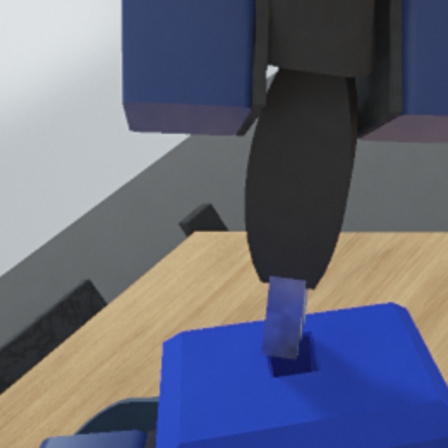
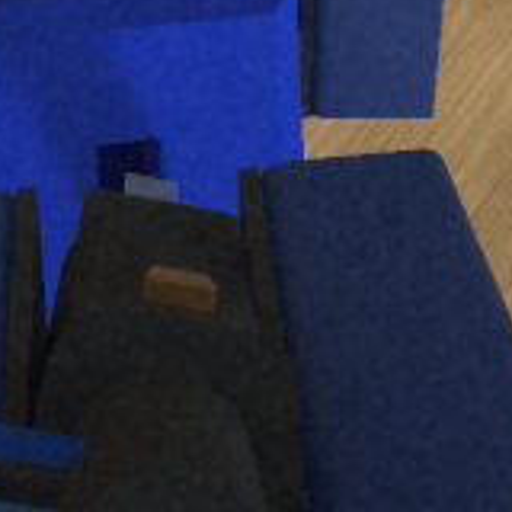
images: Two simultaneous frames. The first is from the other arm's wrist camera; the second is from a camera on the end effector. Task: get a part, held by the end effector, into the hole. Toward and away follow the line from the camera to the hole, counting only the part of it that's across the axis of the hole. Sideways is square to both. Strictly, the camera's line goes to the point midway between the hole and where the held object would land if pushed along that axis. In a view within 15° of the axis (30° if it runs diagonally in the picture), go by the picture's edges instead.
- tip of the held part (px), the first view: (283, 339)
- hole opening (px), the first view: (292, 353)
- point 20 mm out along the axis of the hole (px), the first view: (280, 137)
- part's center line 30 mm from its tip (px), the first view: (320, 21)
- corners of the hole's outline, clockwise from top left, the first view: (267, 339), (309, 333), (318, 369), (273, 376)
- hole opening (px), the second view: (130, 194)
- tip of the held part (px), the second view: (142, 222)
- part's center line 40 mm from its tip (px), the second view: (155, 471)
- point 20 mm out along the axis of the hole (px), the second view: (190, 330)
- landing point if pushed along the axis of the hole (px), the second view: (140, 218)
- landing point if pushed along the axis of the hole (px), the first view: (283, 345)
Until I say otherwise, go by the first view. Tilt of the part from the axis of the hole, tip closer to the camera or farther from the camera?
farther
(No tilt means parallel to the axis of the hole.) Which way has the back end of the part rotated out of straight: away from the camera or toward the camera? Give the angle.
Toward the camera, 7.2°
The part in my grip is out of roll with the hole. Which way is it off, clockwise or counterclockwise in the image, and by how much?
Clockwise, by 14.9°.
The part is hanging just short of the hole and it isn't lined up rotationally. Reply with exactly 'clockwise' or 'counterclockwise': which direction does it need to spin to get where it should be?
counterclockwise
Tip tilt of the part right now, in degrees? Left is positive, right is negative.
+8.4°
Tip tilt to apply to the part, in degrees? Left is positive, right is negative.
-8.4°
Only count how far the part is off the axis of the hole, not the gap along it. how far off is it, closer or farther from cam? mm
farther, 1.5 mm
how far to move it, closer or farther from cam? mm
closer, 1.5 mm
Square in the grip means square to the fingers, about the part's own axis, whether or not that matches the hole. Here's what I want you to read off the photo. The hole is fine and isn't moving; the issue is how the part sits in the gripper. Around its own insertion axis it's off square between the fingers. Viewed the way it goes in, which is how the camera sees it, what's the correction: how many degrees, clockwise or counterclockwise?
14.9 degrees counterclockwise
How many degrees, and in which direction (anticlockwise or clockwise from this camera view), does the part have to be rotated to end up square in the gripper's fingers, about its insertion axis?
14.9°, anticlockwise
